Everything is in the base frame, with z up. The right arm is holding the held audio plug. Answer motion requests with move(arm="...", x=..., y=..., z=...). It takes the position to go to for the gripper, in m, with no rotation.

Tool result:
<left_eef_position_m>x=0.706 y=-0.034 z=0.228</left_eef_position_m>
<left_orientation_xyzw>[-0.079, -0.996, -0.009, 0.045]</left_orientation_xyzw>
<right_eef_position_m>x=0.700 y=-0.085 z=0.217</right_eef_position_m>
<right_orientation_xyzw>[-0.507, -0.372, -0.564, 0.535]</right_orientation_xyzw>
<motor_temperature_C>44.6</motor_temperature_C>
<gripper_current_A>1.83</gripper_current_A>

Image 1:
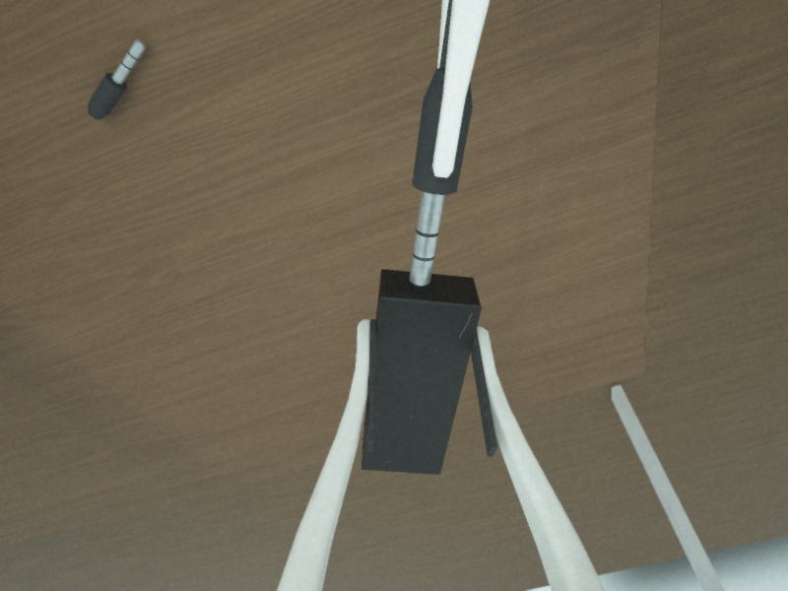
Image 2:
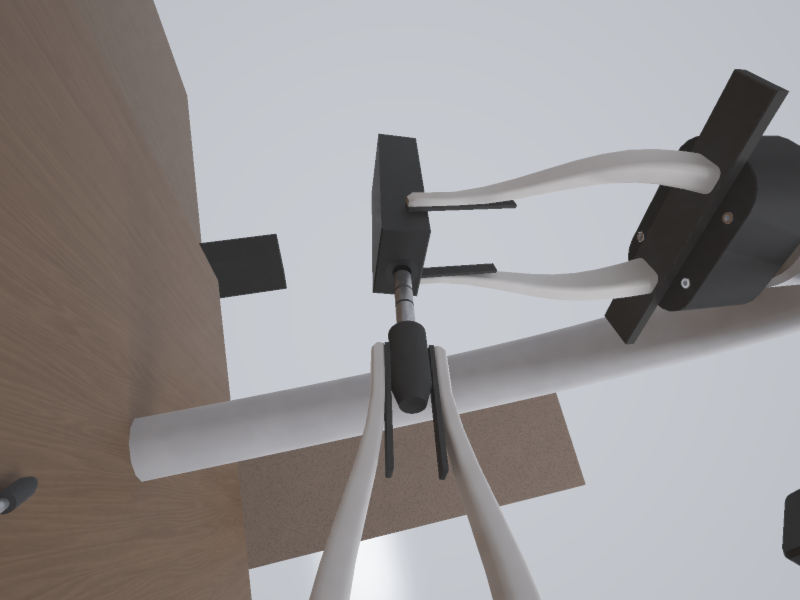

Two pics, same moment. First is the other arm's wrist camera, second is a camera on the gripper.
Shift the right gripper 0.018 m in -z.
move(arm="right", x=0.700, y=-0.085, z=0.199)
